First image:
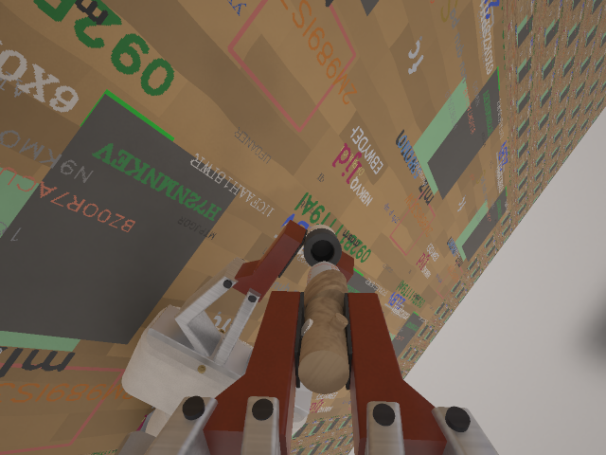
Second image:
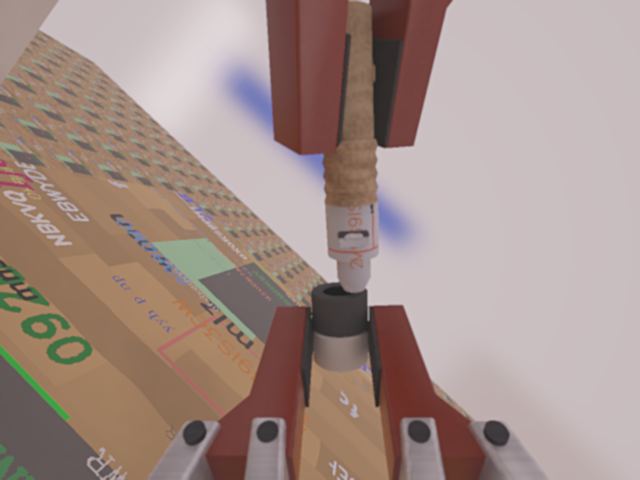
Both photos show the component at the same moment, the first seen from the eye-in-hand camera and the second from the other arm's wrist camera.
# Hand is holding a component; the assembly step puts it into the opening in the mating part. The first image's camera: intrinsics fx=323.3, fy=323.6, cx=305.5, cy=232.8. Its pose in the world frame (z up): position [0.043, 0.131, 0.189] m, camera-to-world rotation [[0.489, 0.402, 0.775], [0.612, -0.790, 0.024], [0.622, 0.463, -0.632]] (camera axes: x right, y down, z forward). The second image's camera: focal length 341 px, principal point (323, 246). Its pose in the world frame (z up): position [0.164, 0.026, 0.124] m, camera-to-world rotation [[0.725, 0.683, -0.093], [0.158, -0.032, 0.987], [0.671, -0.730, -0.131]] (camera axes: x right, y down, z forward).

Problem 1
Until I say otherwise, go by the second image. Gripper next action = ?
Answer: Tilt the component's rear end 5° away from the camera, pivoting on its leading end. Shift the component 4.7 mm left and 5.8 mm away from the camera. Then slide it straight in.
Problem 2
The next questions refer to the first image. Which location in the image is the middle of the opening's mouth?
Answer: (322, 251)
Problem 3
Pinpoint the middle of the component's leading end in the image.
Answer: (324, 268)
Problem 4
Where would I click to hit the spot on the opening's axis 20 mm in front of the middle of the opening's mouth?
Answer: (325, 264)
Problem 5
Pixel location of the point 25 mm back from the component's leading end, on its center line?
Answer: (324, 292)
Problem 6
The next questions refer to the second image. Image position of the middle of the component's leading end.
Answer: (354, 287)
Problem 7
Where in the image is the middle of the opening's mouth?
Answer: (339, 289)
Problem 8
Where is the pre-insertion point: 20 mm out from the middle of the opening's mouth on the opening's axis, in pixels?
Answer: (337, 227)
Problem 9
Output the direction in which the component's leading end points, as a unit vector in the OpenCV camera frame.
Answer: [0.06, 0.96, 0.29]
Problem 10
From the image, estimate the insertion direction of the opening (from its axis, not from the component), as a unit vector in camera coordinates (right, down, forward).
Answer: [0.03, 0.98, 0.20]
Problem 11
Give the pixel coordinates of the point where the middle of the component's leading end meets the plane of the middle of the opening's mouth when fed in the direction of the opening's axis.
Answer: (354, 296)
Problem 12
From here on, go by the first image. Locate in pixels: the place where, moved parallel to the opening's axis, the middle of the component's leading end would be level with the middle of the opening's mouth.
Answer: (324, 267)
